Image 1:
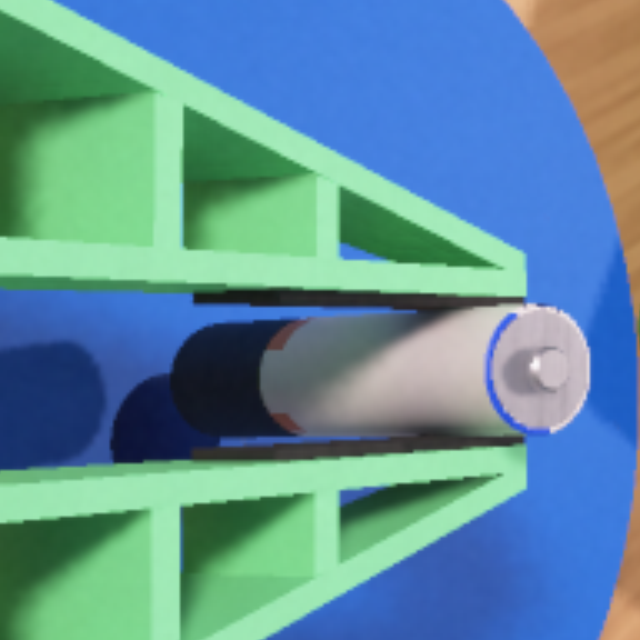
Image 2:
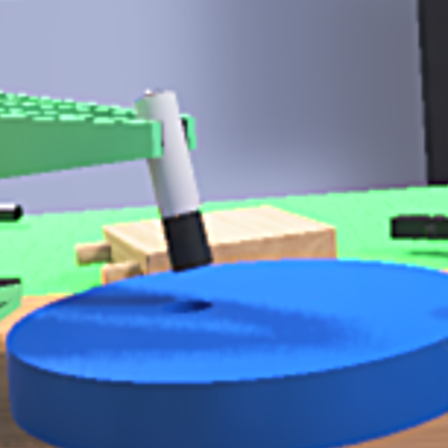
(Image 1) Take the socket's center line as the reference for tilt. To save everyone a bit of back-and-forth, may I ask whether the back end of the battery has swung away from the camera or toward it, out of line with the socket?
Toward

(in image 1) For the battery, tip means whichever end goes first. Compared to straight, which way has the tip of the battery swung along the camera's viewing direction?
Away from the camera

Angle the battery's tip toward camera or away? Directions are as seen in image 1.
toward

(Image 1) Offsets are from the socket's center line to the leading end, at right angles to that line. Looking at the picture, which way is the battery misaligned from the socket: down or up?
Up

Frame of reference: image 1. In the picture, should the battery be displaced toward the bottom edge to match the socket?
Yes

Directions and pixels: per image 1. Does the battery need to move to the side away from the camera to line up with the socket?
Yes

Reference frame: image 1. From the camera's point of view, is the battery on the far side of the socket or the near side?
The near side
